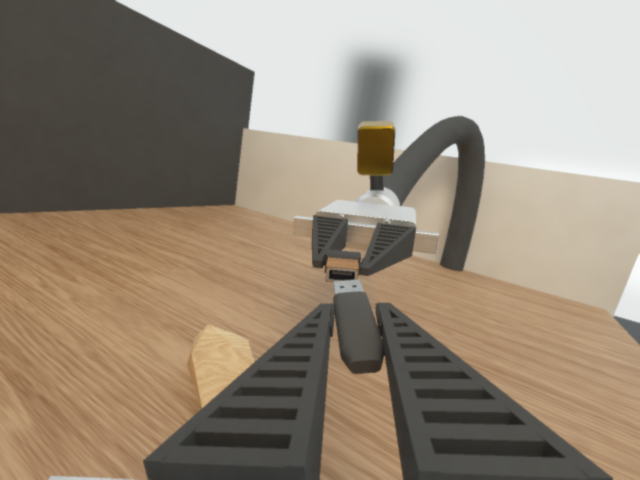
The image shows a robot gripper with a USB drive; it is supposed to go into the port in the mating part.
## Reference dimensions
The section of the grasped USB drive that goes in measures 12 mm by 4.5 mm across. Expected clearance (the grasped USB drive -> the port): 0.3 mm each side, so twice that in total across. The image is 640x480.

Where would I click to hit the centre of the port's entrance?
[341, 275]
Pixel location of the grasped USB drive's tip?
[346, 284]
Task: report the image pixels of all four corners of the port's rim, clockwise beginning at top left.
[329, 269], [355, 271], [354, 281], [328, 279]
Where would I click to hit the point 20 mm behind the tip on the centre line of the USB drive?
[352, 310]
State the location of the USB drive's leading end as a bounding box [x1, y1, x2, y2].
[333, 279, 360, 290]
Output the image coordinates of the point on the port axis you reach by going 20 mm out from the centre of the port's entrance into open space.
[340, 293]
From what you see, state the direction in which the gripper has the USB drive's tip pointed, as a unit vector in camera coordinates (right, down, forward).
[-0.03, -0.36, 0.93]
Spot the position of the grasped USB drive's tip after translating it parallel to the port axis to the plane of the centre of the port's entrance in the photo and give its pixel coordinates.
[347, 273]
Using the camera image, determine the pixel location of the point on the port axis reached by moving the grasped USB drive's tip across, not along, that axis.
[341, 286]
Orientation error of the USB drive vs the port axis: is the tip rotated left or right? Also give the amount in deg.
7° left
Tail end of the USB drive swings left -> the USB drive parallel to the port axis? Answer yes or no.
Yes
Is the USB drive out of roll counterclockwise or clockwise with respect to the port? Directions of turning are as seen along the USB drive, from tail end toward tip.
Counterclockwise
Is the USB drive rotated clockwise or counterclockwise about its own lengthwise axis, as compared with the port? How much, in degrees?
7° counterclockwise
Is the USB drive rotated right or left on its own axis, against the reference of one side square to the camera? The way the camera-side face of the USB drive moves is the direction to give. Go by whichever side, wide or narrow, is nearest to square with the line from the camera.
Right
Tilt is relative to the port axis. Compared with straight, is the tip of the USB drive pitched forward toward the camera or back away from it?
The tip is pitched forward toward the camera.
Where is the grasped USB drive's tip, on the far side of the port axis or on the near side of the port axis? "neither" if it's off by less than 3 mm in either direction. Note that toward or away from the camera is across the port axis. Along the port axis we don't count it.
neither
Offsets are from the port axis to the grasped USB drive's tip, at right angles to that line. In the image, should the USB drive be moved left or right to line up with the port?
Left
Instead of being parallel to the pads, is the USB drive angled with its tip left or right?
Left
